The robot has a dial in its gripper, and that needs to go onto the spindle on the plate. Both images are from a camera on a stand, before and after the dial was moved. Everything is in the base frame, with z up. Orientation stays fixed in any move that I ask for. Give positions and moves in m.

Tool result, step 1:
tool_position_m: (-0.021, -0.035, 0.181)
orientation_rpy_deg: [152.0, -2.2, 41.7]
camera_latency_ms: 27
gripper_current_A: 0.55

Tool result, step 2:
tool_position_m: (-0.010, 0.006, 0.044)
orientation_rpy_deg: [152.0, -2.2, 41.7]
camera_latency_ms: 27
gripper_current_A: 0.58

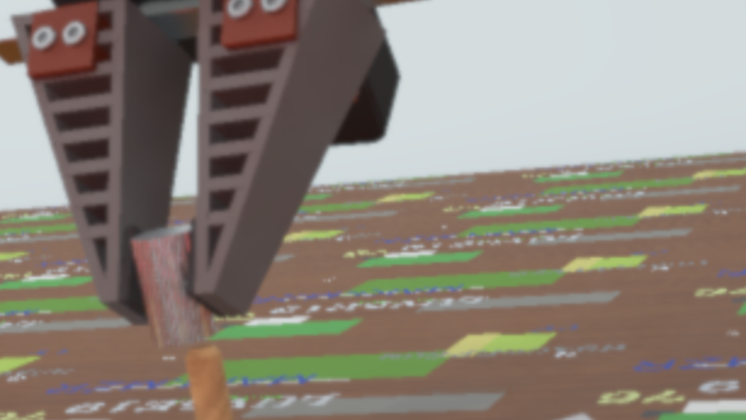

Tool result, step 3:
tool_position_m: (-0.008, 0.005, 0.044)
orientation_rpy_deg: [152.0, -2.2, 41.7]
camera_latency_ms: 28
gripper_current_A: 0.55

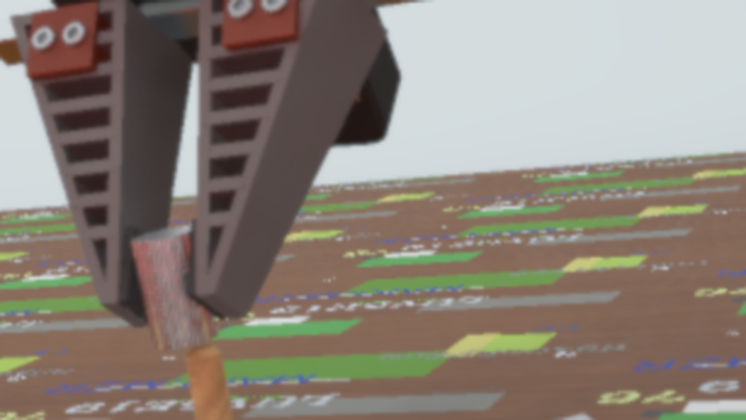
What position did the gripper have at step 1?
(-0.021, -0.035, 0.181)
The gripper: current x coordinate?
-0.008 m
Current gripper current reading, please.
0.55 A
